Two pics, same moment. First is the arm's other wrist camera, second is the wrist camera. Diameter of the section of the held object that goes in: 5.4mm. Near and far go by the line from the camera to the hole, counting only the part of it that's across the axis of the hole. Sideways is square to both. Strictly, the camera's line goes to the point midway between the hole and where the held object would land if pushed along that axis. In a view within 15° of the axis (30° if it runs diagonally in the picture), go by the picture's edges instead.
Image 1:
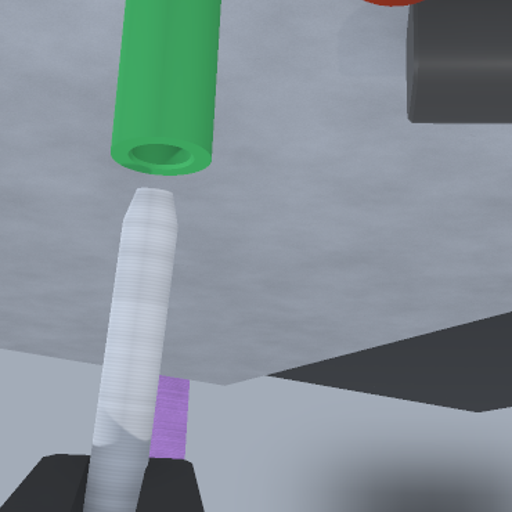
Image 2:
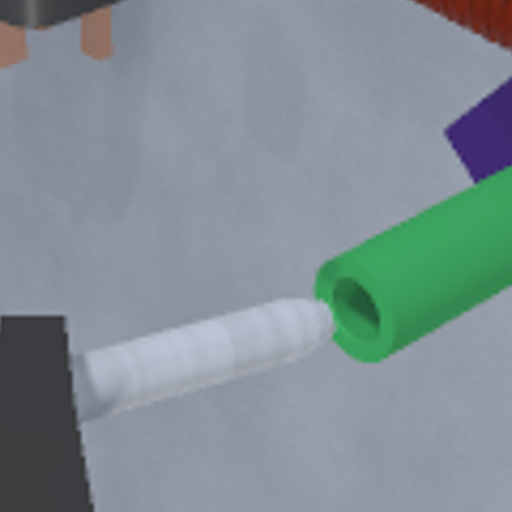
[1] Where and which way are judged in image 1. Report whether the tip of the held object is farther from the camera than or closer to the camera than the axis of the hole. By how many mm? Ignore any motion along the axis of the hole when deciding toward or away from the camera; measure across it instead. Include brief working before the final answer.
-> Image 1: tip at (154, 191), hole at (161, 156)
Image 2: tip at (322, 320), hole at (353, 311)
Let g be the gap along the axis, d the offset away from image 1's camera, and s the offset to the right in image 1
s ≈ -0.3 mm
In image 1 it looks 3.4 mm out along the axis: 0.93 g + 0.38 d = 3.4
In image 2 it looks -0.6 mm across the axis (down is positive): -0.8 d + 0.6 s = -0.6
Solving: g = 3.4 mm, d = 0.5 mm
=> 0.5 mm farther

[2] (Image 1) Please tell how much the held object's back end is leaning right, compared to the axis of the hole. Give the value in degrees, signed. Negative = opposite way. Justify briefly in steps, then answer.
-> Tip at (154, 191)
20 mm back along its center line: (127, 399)
If it were straight, that would be at (138, 397)
The difference has a component of 10.8 px left
At about 10.85 px/mm, that's 10.8 / 10.85 = 1.0 mm
Its back end leans asin(1.0 / 20) = 3° that way, so its tip points right
=> -3

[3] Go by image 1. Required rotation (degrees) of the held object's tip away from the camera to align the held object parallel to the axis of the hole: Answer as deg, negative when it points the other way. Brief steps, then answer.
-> If it were straight, the held object would be seen about 70° from end-on
It's seen about 81° from end-on
Its back end leans 81 - 70 = 11° farther from the camera, so its tip points closer to the camera
=> 11
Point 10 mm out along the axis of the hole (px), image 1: (153, 253)
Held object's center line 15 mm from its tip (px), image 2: (178, 361)
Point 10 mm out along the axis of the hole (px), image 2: (273, 354)
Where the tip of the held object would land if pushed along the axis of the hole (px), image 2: (350, 305)
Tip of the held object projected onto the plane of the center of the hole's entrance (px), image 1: (157, 158)

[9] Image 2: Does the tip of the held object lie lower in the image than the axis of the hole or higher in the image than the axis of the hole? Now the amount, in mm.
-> 0.6 mm higher

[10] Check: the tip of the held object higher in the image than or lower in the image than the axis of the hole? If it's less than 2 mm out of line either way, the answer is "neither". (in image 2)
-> neither

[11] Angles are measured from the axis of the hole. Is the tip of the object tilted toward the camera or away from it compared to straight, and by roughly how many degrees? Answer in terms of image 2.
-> Toward the camera, 4°

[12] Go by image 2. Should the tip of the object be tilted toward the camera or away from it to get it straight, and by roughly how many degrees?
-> Away from the camera, 4°
